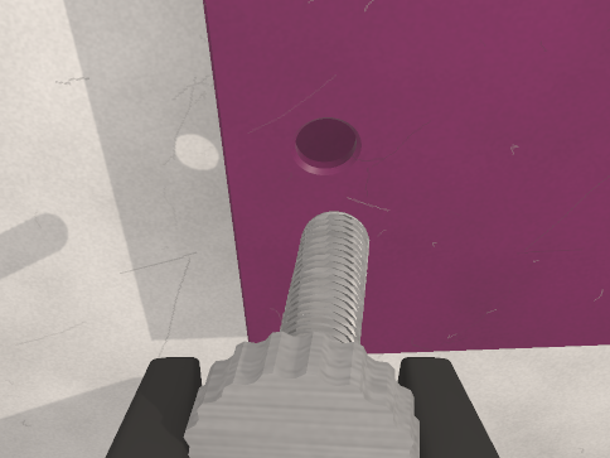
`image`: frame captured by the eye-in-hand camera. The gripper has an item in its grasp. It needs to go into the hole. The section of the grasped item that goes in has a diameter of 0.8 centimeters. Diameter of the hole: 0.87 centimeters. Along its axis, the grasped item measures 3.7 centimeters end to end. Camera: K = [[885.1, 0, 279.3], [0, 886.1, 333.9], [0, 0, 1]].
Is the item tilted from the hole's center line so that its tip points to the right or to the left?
Right
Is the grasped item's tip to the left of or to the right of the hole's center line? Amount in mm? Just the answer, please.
0.5 mm right
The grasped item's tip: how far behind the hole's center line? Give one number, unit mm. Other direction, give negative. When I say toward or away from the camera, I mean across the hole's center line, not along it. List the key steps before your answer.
Tip at (335,240), hole at (326,147)
Gap along the axis ≈ 27.2 mm
Pushed straight in, it lands at (327,102)
Its miss has a component of 44.5 px toward the viewer
Scale that way ≈ 6.05 px/mm
Offset = 44.5 / 6.05 = 7.4 mm
So: -7.4
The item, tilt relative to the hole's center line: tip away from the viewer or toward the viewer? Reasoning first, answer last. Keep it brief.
If it were straight, the item would be seen about 43° from end-on
It's seen about 30° from end-on
Its back end leans 43 - 30 = 13° toward the viewer, so its tip points away from the viewer
So: Away
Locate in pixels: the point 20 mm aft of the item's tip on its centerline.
(319,342)
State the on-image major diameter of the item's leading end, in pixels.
67
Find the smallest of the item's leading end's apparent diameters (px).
58
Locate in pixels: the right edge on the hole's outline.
(356,144)
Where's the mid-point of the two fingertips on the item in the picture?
(299,377)
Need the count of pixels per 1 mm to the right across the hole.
7.1
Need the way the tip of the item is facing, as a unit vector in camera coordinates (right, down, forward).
[0.13, -0.58, 0.81]
